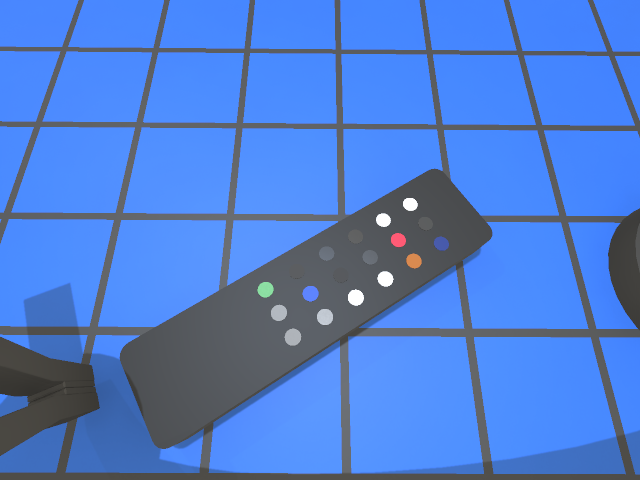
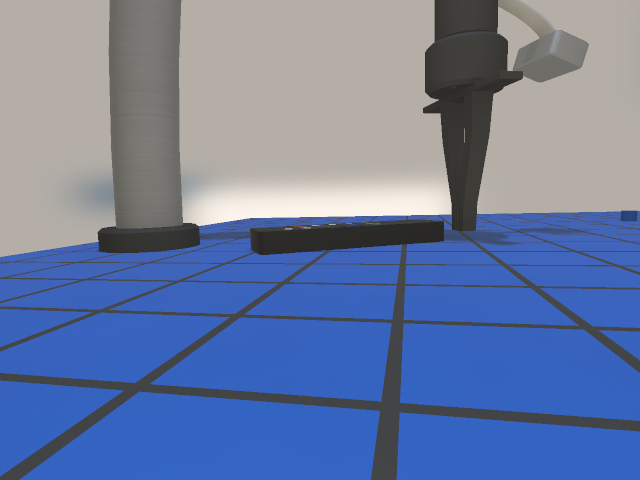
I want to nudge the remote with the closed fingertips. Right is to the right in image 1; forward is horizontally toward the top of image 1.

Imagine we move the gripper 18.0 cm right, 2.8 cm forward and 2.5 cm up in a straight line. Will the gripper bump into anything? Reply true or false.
true
